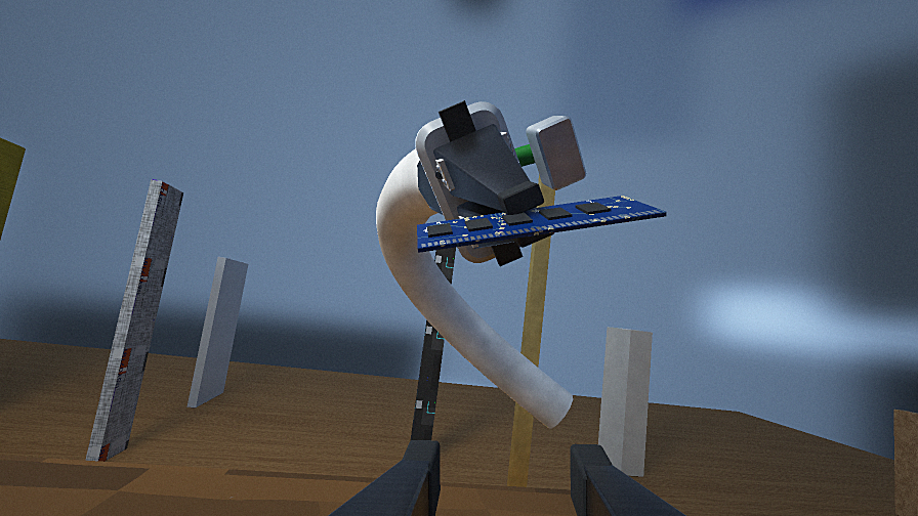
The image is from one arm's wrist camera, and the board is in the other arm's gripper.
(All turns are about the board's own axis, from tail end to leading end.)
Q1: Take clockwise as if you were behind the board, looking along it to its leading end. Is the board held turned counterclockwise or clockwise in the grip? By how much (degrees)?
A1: Counterclockwise, 15°
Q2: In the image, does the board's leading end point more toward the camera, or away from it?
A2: Toward
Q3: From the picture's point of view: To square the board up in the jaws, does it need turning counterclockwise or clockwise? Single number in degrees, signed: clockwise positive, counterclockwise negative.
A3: -15
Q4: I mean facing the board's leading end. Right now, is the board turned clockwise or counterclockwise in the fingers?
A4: Clockwise
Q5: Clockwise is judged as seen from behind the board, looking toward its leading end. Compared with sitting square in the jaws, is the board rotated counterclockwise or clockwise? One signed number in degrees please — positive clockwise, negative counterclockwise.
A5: -15
